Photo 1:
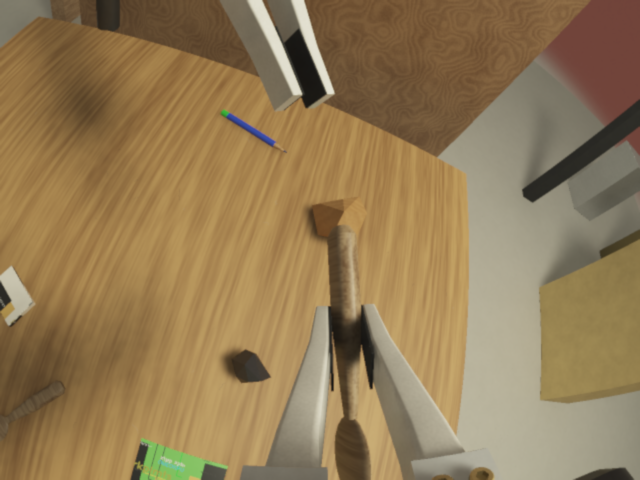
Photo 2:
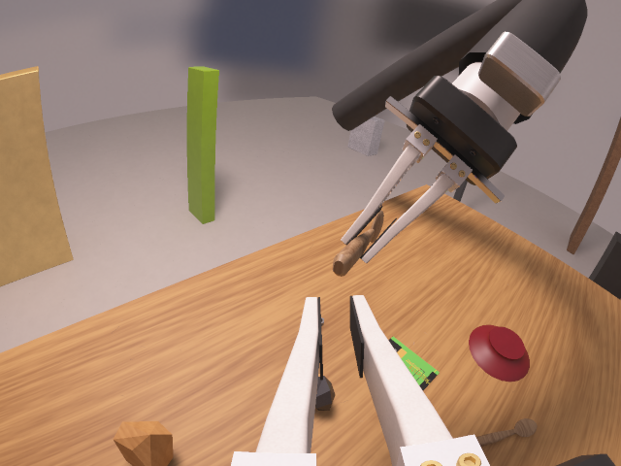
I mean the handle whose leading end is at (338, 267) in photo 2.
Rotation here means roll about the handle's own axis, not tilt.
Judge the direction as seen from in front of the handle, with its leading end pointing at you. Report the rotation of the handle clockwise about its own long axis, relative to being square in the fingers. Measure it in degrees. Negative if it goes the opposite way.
-29
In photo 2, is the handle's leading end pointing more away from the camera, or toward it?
Toward
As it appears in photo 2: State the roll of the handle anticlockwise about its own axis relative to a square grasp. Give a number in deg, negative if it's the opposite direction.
29
